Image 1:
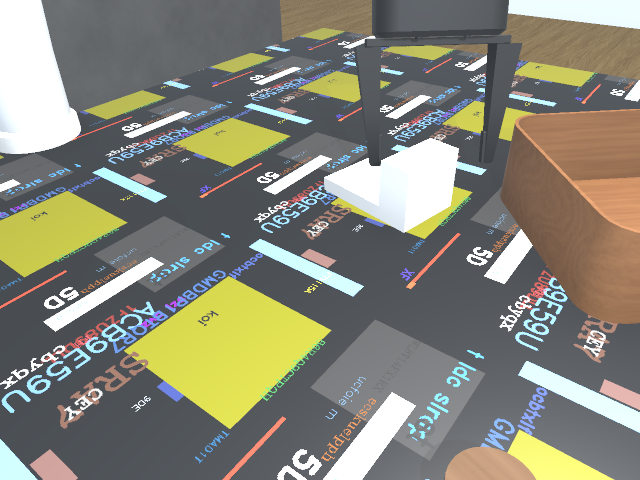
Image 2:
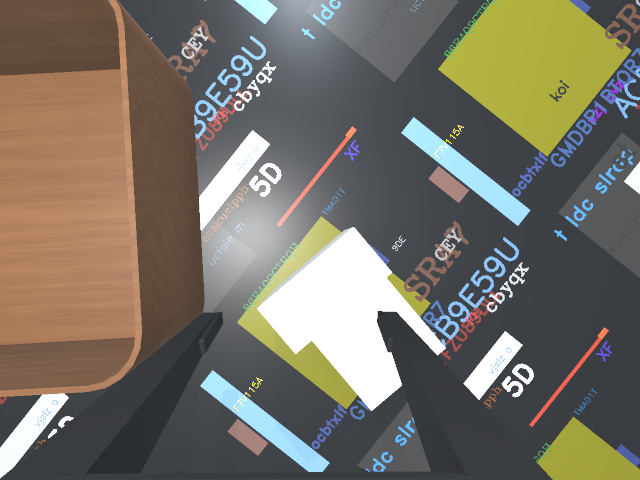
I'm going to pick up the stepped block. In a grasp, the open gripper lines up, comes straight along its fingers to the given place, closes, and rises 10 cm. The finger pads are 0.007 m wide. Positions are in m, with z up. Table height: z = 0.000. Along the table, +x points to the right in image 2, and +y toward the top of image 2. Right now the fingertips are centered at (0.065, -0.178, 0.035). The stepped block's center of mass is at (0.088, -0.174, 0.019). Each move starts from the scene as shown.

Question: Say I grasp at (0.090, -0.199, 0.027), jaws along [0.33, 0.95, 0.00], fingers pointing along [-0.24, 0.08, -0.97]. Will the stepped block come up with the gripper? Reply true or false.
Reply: false

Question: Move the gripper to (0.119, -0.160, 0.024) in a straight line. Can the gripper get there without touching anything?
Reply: No

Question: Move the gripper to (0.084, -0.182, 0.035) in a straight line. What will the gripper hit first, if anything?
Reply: Nothing
